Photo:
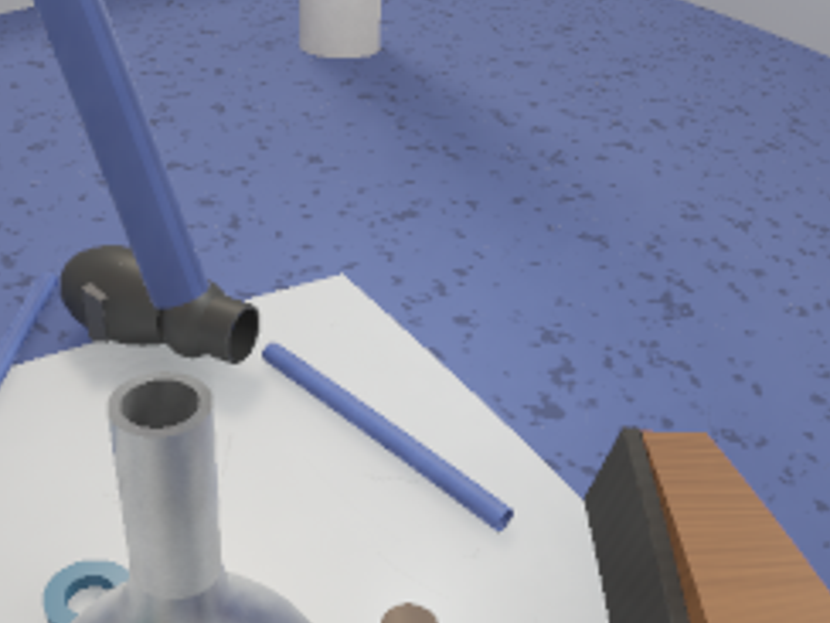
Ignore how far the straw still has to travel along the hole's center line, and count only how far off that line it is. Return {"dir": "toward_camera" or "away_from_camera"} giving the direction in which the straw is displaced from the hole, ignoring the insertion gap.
{"dir": "away_from_camera"}
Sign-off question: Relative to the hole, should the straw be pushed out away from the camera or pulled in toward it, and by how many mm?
In toward the camera, 5.4 mm
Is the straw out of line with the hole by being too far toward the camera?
No
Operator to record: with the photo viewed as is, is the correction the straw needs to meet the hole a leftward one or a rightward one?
Leftward
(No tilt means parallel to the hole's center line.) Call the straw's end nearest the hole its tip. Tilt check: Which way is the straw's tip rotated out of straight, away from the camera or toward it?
The tip is rotated 11.5° toward the camera.
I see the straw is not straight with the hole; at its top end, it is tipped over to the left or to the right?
It is tipped to the left.
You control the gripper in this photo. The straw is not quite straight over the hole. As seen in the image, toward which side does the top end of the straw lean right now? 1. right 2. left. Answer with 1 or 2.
2
